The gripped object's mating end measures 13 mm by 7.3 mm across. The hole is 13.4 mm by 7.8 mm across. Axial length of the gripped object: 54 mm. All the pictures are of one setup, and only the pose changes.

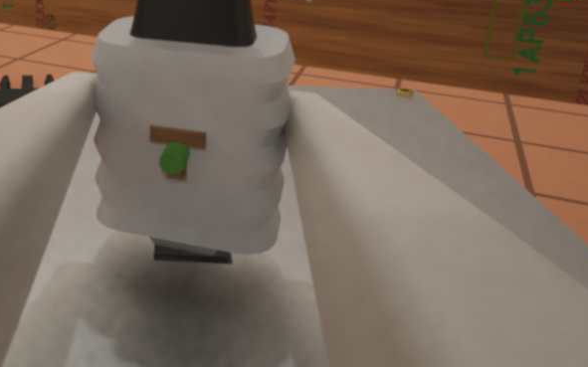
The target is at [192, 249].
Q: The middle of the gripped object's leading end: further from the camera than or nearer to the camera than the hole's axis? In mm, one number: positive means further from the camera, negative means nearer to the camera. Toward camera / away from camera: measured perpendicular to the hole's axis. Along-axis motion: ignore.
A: -1.4
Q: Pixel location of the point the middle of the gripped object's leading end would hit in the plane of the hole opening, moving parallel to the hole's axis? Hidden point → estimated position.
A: [186, 253]

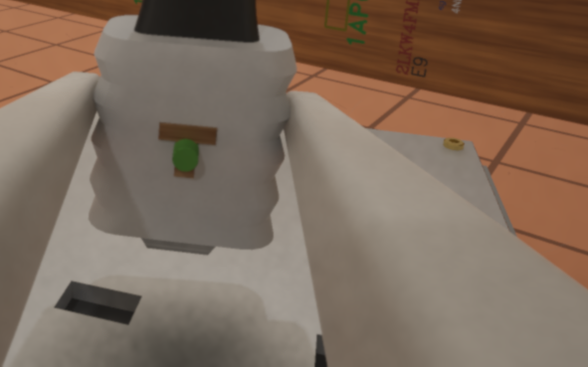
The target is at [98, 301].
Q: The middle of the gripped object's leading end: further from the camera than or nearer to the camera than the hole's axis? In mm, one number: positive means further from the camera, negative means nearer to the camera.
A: 3.2
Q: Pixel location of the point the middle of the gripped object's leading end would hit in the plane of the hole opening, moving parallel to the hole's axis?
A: [176, 291]

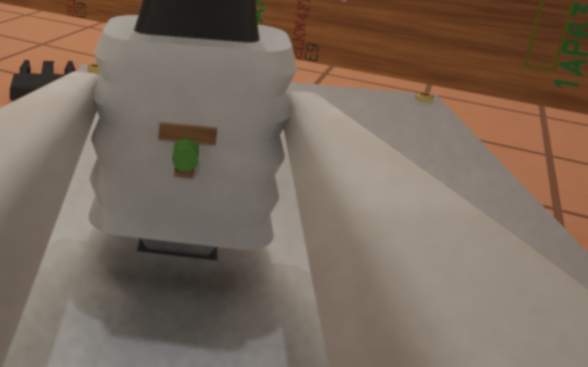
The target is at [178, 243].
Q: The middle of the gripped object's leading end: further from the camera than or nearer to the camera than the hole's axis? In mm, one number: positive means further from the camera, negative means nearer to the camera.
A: 0.0
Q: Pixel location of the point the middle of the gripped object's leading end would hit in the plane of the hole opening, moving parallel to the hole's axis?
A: [178, 243]

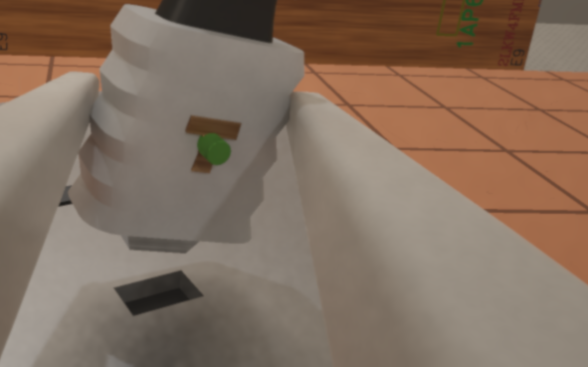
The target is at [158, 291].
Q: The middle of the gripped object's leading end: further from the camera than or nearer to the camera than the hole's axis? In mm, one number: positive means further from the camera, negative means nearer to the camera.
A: 0.8
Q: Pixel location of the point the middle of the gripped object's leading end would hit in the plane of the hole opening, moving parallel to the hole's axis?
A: [148, 287]

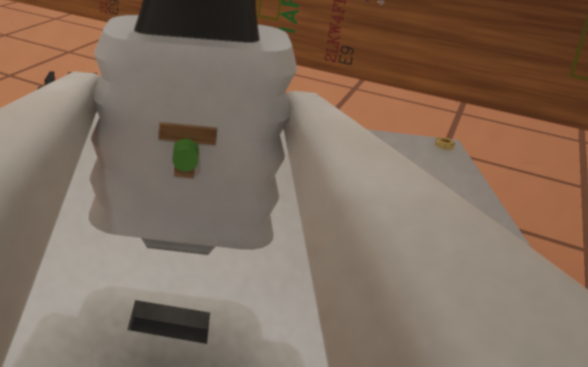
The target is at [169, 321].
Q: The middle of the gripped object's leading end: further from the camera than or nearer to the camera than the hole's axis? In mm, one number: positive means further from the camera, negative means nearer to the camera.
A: 4.7
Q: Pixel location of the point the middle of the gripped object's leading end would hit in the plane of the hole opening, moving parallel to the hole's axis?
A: [172, 302]

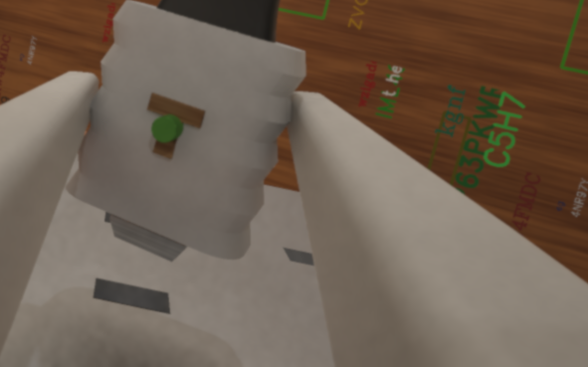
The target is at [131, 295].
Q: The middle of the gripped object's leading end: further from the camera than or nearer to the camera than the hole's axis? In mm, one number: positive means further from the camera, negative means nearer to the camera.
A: -5.8
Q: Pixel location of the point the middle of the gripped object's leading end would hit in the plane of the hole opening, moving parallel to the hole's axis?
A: [133, 312]

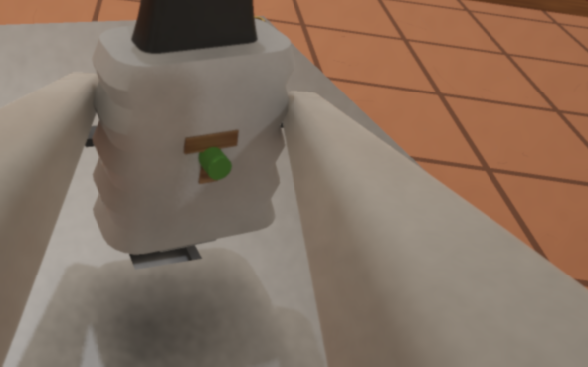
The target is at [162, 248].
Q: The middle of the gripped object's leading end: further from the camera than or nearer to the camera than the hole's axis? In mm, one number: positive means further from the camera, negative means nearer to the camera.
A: -5.0
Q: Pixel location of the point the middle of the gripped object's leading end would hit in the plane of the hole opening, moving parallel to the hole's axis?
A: [173, 271]

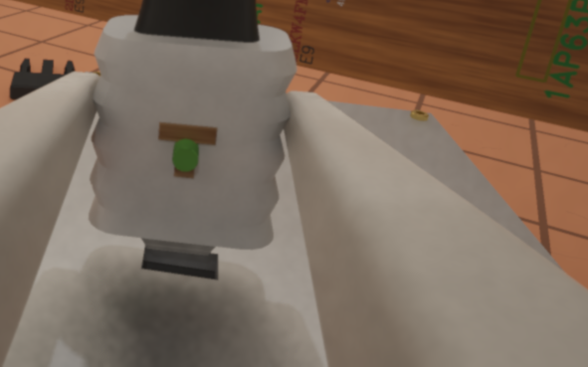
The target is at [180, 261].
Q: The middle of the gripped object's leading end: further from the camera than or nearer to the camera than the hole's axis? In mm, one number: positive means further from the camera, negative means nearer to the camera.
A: -2.8
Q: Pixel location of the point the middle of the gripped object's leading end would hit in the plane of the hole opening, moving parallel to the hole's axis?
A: [174, 269]
